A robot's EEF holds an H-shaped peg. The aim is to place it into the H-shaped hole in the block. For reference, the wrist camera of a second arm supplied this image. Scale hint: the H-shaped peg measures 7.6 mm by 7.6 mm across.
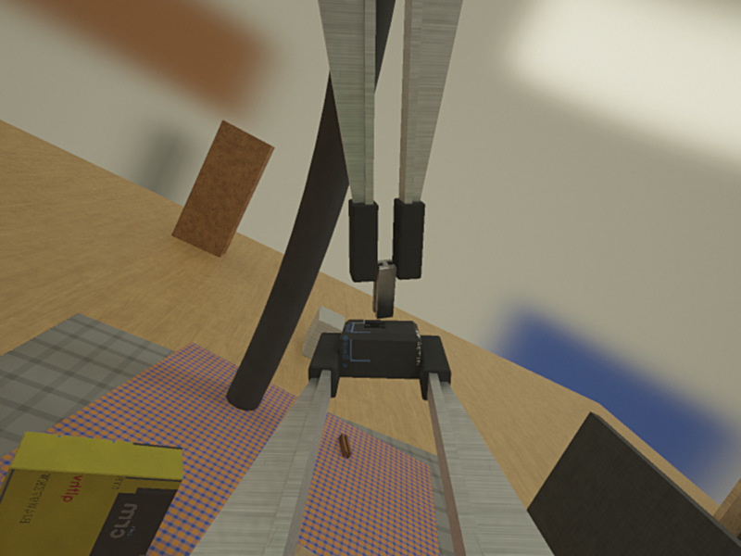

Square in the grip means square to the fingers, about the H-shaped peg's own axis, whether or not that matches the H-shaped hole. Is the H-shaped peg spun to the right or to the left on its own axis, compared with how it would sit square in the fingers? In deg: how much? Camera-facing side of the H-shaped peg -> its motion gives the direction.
Unclear from this view: probably between 6° left and 22° right. I'd look again from closer, or from another side.

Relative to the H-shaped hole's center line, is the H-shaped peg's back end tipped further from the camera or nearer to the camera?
Nearer

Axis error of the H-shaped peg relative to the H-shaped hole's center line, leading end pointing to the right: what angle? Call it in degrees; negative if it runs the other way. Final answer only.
-1

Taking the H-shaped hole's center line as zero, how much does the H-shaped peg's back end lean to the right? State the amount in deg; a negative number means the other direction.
1

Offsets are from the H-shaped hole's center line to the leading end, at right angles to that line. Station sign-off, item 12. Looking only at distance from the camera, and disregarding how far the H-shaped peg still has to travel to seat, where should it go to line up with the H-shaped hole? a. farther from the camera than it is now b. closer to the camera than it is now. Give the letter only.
b

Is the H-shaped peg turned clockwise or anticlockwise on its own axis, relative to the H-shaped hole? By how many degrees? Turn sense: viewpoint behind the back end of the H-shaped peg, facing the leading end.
Can't tell exactly from this view: probably between 7° clockwise and 21° anticlockwise. I'd look again from closer, or from another side.

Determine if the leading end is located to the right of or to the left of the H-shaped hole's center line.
Right

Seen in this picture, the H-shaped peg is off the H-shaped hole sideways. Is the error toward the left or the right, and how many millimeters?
Toward the right, 3.4 mm

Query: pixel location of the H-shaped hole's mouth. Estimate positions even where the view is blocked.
(374, 324)

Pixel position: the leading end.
(382, 314)

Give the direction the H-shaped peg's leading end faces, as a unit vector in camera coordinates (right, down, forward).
[-0.04, 0.87, 0.48]

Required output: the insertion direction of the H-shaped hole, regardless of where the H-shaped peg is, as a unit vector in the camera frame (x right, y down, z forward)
[-0.03, 0.99, 0.17]

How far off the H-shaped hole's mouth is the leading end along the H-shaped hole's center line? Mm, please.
1.5 mm

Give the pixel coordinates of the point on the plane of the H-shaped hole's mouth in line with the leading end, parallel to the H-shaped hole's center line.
(382, 317)
